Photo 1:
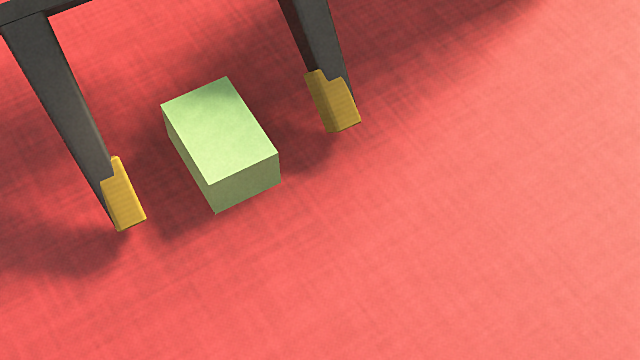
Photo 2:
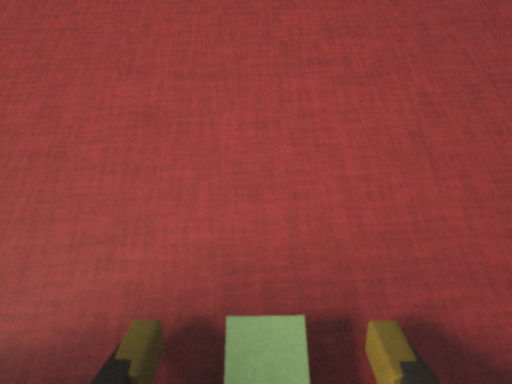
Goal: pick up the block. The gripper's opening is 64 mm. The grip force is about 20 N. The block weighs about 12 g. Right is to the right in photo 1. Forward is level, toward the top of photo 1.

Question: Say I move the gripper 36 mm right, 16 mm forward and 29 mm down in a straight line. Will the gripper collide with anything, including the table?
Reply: Yes.
